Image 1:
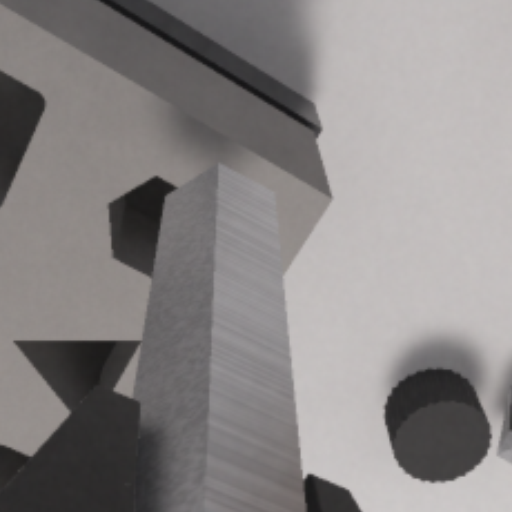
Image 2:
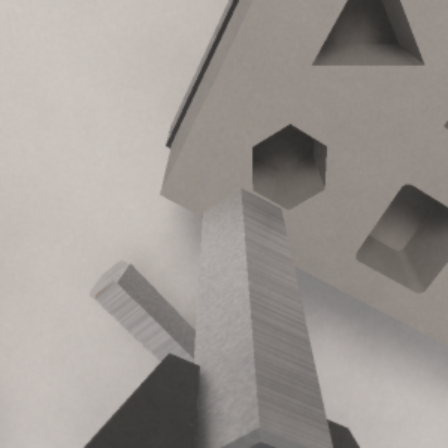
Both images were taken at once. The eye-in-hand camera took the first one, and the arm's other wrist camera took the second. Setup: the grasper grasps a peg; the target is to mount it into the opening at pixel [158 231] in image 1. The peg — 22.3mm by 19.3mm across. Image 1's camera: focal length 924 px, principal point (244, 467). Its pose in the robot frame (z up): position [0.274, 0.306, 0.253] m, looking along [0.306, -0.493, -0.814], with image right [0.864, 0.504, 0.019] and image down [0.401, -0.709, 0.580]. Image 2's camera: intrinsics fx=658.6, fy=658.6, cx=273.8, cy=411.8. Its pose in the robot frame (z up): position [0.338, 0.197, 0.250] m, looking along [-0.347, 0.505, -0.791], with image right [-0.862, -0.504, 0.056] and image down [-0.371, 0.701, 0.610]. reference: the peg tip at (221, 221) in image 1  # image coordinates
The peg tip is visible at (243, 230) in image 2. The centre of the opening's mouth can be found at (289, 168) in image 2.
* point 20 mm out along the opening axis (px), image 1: (152, 271)
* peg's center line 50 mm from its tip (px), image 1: (217, 361)
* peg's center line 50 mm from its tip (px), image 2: (250, 328)
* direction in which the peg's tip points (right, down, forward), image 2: [-0.07, -0.59, 0.80]
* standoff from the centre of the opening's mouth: 19.3 mm
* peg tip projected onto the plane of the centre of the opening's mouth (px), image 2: (242, 203)
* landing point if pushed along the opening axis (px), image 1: (221, 186)
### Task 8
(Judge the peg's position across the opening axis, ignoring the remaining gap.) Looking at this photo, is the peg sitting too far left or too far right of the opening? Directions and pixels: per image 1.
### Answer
It's sitting too far right.
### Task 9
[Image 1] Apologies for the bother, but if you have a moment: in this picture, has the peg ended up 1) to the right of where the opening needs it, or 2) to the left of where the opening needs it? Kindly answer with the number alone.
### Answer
1
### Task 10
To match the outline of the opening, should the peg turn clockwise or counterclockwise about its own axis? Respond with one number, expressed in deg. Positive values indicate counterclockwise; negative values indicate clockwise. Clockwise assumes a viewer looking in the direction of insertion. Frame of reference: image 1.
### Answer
-2
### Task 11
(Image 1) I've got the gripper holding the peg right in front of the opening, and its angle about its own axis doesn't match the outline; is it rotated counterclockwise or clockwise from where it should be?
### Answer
It's rotated 2° counterclockwise from where it should be.
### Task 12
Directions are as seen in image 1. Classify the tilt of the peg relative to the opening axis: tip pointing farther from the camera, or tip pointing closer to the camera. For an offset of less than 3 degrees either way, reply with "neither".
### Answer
neither
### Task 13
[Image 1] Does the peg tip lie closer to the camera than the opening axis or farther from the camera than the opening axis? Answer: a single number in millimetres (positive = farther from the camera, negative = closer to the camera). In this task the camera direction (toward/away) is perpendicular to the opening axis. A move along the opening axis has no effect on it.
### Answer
-10.5
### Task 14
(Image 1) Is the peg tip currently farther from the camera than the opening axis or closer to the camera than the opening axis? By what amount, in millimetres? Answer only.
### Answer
closer, 10.5 mm
